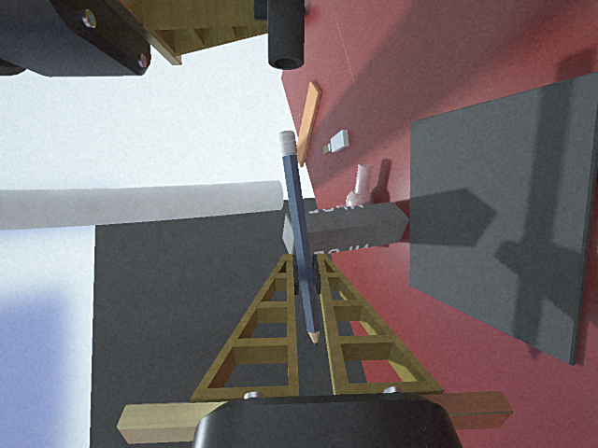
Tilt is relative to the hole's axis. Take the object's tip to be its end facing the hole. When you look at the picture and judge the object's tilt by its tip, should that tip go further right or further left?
The tip should go further right.

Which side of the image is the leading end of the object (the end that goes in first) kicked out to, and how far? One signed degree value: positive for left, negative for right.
8°

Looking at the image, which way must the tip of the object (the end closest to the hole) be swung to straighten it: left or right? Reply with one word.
right

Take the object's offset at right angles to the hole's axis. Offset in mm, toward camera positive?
-4 mm

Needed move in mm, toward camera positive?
4 mm

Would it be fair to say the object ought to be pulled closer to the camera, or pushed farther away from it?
pulled
